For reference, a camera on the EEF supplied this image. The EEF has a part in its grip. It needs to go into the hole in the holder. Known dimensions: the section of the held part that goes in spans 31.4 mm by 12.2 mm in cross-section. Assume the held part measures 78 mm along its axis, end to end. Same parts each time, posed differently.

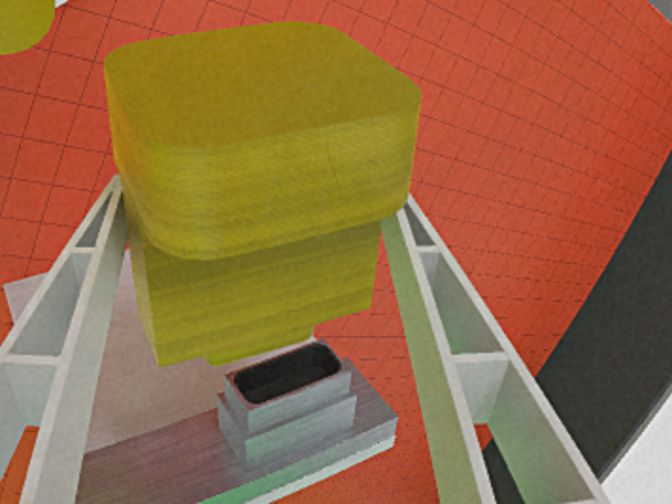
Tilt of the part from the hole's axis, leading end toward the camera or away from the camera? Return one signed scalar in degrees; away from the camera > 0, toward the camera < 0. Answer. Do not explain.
0

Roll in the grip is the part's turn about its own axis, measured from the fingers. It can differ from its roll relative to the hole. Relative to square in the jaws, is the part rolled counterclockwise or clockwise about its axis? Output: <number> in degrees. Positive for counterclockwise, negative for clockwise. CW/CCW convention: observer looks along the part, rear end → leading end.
21

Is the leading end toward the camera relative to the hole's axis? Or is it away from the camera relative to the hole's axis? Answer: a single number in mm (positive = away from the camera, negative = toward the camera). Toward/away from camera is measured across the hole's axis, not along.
-14
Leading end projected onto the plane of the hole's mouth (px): (255, 406)

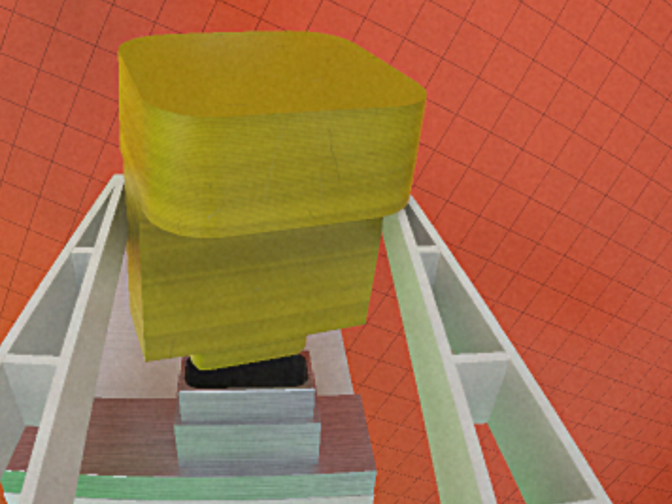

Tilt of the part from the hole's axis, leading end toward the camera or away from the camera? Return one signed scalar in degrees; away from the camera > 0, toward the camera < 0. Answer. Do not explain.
1

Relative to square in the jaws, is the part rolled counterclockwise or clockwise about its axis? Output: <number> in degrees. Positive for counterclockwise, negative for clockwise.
18

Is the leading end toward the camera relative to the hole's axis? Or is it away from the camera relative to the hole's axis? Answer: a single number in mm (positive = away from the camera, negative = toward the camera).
-2
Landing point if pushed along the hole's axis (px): (246, 375)

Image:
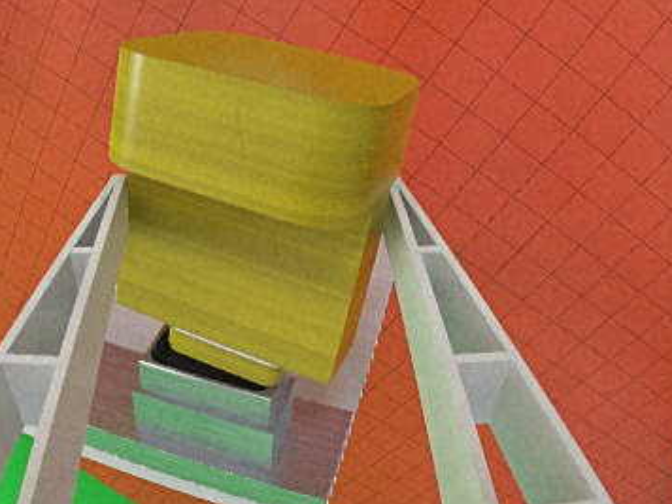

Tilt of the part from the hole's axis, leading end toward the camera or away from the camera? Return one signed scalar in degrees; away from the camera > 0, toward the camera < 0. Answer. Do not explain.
-11

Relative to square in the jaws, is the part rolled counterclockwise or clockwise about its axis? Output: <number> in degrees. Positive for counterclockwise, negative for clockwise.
-23

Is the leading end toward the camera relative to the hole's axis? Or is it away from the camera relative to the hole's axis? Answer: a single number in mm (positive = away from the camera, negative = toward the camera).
-2
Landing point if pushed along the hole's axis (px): (228, 365)

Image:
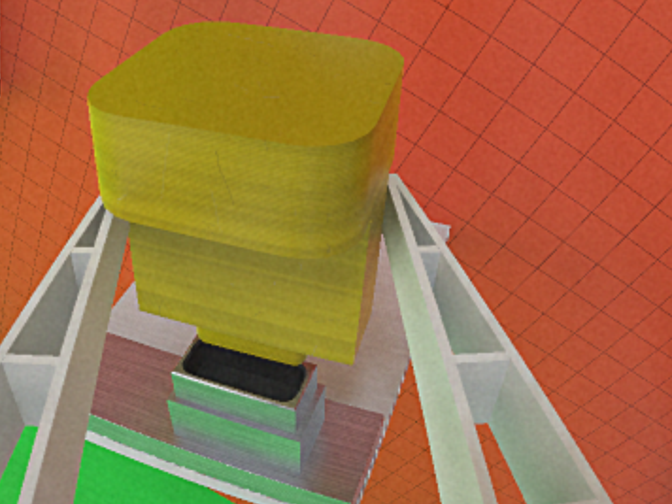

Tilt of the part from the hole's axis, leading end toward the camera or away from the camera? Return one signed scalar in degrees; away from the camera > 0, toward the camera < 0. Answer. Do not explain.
-2

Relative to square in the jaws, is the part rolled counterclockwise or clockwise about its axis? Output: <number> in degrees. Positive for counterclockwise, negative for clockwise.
-20

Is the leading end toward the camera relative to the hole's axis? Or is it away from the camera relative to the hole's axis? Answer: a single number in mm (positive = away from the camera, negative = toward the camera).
4
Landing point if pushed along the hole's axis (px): (256, 356)

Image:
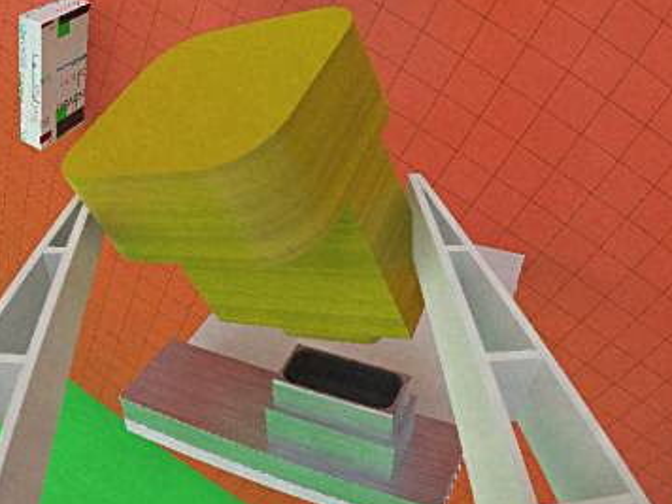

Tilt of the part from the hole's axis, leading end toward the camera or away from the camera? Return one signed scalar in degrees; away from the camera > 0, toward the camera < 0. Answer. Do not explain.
6

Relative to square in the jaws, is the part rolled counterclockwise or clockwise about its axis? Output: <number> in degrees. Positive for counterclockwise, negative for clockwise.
-29

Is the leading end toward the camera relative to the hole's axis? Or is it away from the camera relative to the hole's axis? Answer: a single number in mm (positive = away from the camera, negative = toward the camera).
2
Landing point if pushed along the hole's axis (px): (335, 373)

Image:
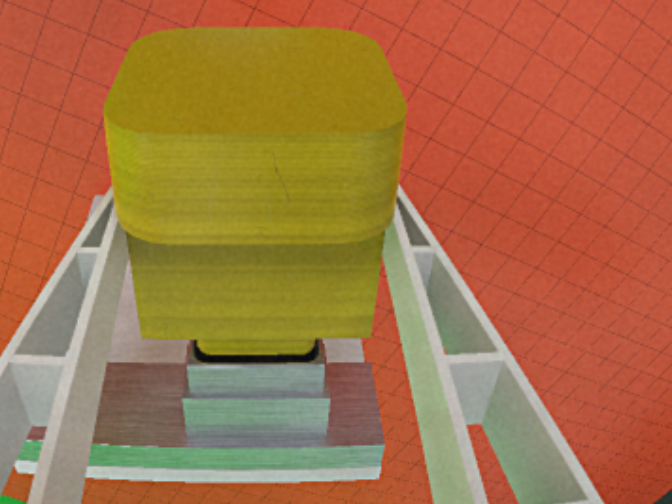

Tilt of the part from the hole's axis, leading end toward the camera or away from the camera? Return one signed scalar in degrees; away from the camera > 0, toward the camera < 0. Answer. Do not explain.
0

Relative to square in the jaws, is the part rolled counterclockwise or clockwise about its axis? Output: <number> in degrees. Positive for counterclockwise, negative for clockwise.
0

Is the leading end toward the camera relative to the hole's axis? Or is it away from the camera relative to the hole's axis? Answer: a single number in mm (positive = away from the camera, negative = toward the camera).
0
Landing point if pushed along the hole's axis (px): (256, 343)

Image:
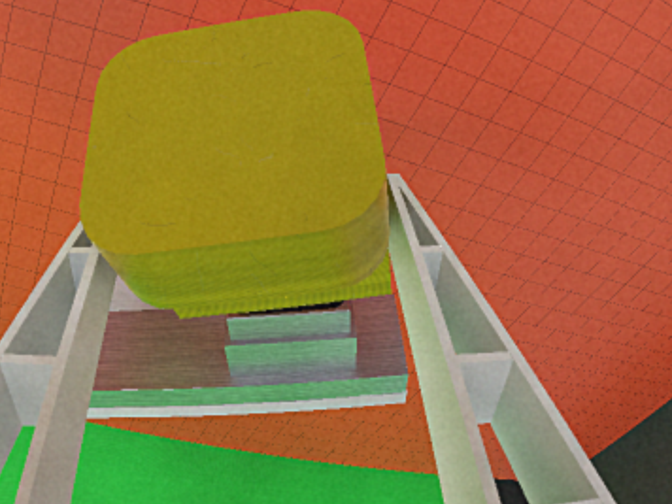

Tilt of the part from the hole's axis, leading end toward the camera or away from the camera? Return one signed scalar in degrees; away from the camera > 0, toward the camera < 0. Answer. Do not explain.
13

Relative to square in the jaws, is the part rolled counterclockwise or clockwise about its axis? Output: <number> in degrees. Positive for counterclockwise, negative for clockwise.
2

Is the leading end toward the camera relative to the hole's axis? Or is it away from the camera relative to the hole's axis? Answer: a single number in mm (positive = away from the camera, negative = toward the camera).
-5
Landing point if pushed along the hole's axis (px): (289, 306)

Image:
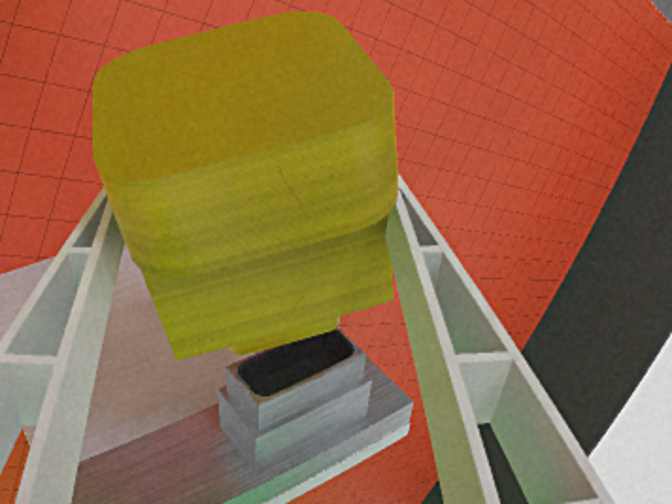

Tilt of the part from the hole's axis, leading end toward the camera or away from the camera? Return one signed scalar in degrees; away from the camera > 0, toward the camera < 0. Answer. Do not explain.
6

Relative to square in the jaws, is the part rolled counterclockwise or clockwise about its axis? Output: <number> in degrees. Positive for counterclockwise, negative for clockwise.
12

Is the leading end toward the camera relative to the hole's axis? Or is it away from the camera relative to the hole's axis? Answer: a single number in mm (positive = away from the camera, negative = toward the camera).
2
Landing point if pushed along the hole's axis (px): (281, 354)
